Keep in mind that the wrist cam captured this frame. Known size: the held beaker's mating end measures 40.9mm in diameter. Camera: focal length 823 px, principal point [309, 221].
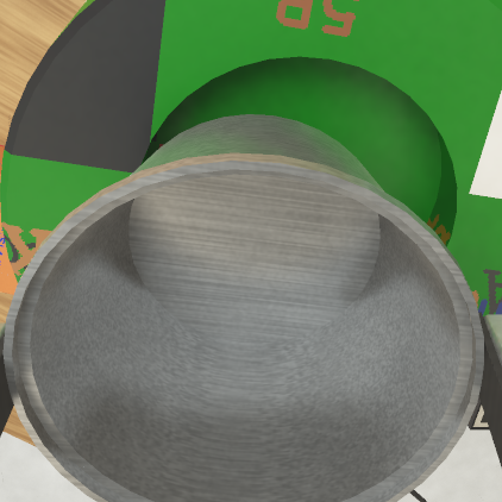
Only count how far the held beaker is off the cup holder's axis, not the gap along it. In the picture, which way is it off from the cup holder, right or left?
left
